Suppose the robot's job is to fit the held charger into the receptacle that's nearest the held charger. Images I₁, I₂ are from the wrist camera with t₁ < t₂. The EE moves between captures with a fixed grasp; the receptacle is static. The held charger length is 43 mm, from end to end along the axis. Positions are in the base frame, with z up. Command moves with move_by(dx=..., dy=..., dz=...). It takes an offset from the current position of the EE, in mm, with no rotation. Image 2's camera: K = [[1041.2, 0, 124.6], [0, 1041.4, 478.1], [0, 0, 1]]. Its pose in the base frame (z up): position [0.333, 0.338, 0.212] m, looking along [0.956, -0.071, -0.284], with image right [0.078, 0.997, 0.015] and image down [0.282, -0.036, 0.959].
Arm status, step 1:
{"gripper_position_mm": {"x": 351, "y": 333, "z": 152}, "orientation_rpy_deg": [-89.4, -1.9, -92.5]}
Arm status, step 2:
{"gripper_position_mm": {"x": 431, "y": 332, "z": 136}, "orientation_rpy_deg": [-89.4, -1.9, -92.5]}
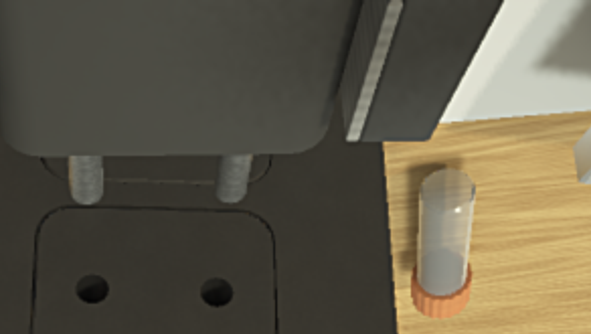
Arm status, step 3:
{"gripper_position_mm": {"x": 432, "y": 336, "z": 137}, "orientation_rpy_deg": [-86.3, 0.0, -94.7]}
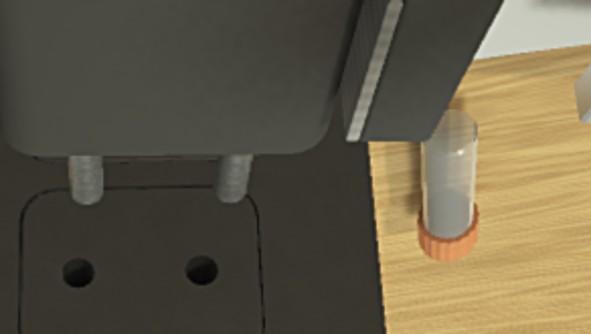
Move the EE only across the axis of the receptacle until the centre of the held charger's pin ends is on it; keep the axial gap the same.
move_by(dx=0, dy=-2, dz=0)
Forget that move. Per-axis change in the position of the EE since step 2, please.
{"x": 1, "y": 4, "z": 1}
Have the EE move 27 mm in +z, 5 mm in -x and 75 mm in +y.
move_by(dx=-5, dy=75, dz=27)
